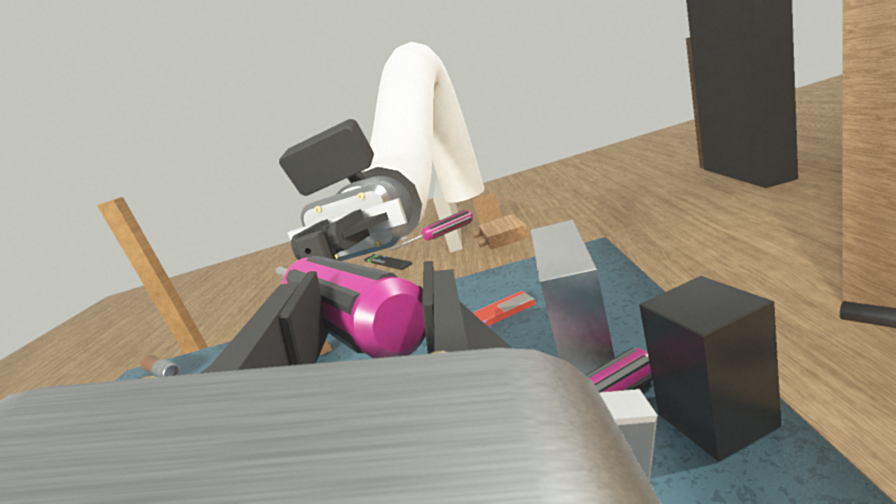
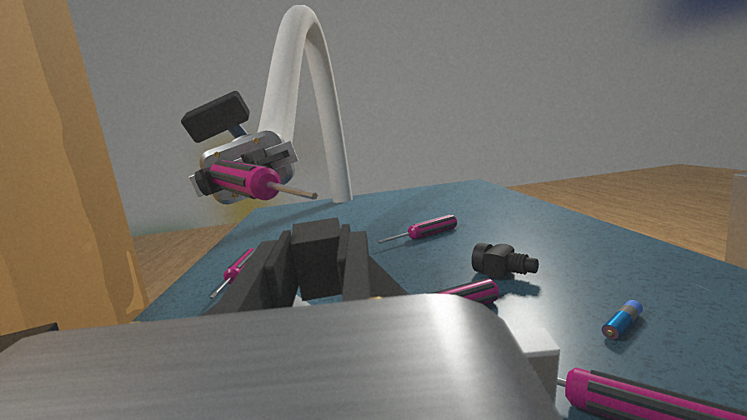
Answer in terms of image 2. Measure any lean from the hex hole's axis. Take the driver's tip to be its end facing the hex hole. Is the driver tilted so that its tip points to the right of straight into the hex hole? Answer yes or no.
yes
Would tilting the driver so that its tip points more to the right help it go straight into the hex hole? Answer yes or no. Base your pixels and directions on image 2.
no
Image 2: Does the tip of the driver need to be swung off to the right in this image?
No.
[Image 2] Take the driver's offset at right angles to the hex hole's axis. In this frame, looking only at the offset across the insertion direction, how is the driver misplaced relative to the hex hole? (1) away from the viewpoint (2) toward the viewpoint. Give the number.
2
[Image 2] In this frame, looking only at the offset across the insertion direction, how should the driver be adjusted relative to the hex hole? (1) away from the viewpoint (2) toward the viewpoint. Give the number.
1
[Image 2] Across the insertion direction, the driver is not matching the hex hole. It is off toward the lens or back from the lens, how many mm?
Toward the lens, 1 mm.
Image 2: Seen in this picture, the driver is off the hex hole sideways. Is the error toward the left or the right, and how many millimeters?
Toward the left, 2 mm
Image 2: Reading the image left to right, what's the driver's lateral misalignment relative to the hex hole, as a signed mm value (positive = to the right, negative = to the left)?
-2 mm
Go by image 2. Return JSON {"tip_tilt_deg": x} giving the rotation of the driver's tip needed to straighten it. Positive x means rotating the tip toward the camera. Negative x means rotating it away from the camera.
{"tip_tilt_deg": -5}
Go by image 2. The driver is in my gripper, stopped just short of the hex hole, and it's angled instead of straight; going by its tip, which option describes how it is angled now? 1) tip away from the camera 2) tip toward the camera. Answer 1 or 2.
2
